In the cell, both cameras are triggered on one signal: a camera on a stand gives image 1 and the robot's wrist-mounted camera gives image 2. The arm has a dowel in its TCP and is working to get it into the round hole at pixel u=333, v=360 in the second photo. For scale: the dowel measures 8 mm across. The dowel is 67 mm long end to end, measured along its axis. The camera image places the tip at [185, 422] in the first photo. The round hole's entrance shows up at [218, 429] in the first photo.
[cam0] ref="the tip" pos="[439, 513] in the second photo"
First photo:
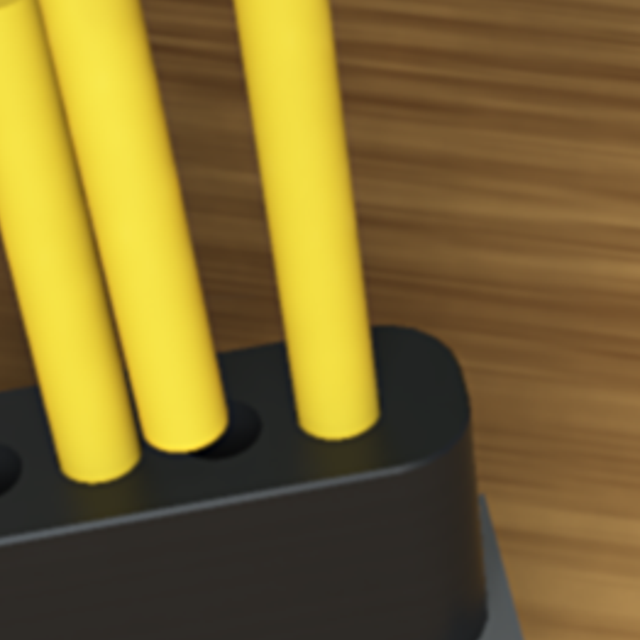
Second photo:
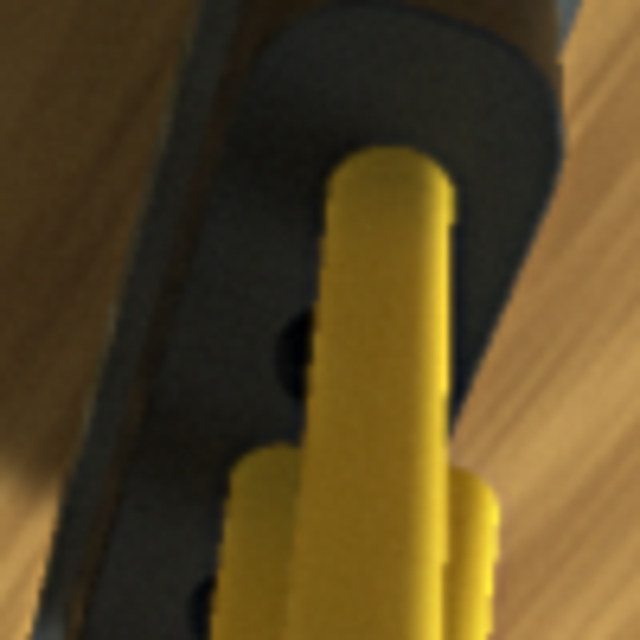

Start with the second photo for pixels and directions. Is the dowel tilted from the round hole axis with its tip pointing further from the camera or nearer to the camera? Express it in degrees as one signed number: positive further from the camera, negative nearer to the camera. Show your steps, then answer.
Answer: Tip at [439, 513]
10 mm back along its center line: [428, 605]
If it were straight, that would be at [437, 605]
The difference has a component of 0.6 px further from the camera
At about 12.32 px/mm, that's 0.6 / 12.32 = 0.0 mm
Its back end leans asin(0.0 / 10) = 0° that way
Final answer: 0
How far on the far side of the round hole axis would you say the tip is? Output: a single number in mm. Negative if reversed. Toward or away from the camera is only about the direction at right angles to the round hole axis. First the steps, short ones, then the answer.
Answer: The second photo: tip at [439, 513], round hole at [333, 360]
The first photo: tip at [185, 422], round hole at [218, 429]
Let g be the gap along the axis, d the offset away from the second photo's camera, and s the offset to the right in the second photo
s ≈ 7.8 mm
In the second photo it looks 9.4 mm out along the axis: 0.53 g + 0.85 d - 0.04 s = 9.4
In the first photo it looks 1.2 mm out along the axis: 0.73 g - 0.19 d - 0.65 s = 1.2
Solving: g = 9.9 mm, d = 5.2 mm
Final answer: 5.2
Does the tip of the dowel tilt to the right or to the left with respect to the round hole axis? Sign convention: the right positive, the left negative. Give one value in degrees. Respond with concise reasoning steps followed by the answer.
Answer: Tip at [439, 513]
10 mm back along its center line: [428, 605]
If it were straight, that would be at [437, 605]
The difference has a component of 9.1 px to the left
At about 15.46 px/mm, that's 9.1 / 15.46 = 0.6 mm
Its back end leans asin(0.6 / 10) = 3° that way, so its tip points to the right
Final answer: 3
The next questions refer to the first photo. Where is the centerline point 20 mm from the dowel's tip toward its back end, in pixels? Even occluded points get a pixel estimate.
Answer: [145, 248]
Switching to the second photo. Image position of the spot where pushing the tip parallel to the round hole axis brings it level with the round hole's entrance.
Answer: [441, 430]
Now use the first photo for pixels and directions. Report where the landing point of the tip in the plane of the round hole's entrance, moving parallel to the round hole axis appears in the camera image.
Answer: [200, 498]
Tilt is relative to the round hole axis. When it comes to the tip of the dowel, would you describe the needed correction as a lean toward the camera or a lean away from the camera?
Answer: Away
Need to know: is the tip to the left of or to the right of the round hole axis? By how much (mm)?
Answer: 3.0 mm left
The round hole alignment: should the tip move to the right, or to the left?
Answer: Right
